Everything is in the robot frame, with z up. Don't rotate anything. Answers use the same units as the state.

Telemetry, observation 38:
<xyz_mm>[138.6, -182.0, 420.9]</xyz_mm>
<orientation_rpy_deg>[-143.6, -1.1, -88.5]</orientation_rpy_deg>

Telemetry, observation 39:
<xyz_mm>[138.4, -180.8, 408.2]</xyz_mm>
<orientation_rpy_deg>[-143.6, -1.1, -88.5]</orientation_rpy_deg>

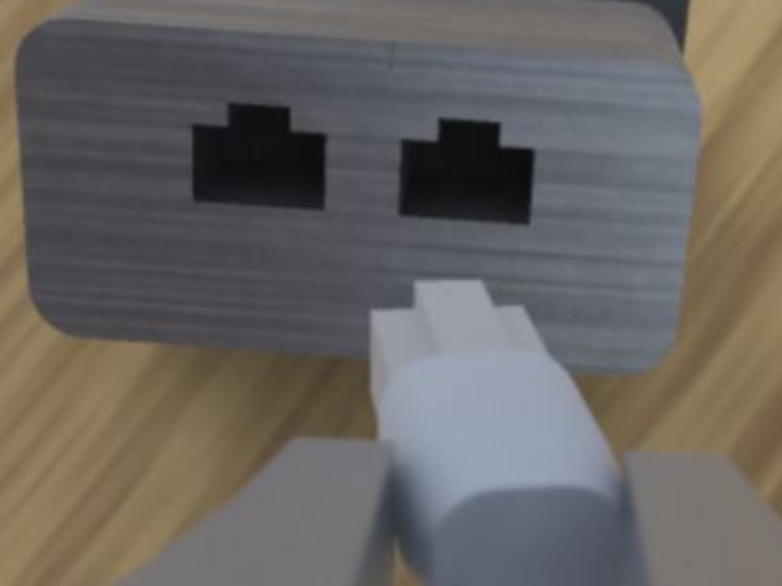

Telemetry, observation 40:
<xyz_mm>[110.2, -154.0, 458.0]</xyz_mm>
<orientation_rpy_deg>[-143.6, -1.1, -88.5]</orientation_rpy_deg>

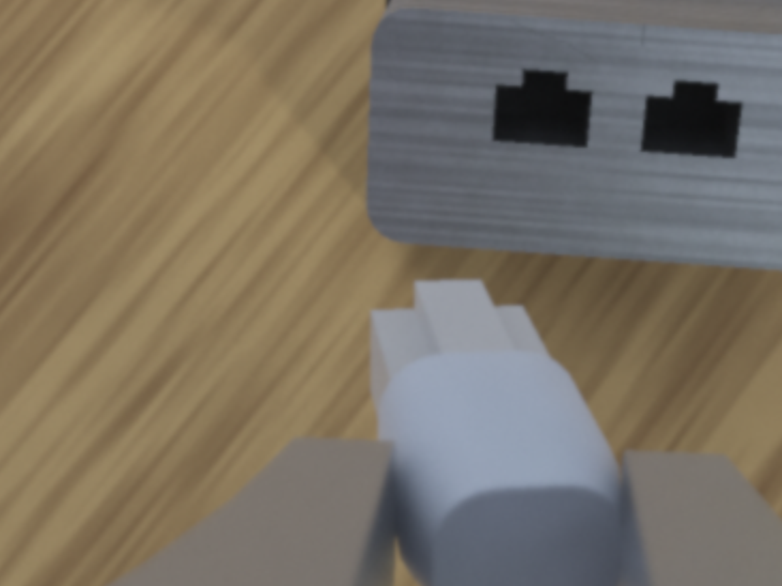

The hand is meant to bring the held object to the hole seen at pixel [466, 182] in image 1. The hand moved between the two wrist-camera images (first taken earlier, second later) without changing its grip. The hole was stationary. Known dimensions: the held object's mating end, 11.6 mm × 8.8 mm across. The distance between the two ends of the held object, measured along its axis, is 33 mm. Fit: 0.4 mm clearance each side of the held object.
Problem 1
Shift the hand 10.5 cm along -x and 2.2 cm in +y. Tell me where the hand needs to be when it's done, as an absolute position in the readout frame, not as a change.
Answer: [5.2, -132.0, 458.0]
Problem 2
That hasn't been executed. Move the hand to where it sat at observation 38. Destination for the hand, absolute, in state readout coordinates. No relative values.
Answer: [138.6, -182.0, 420.9]
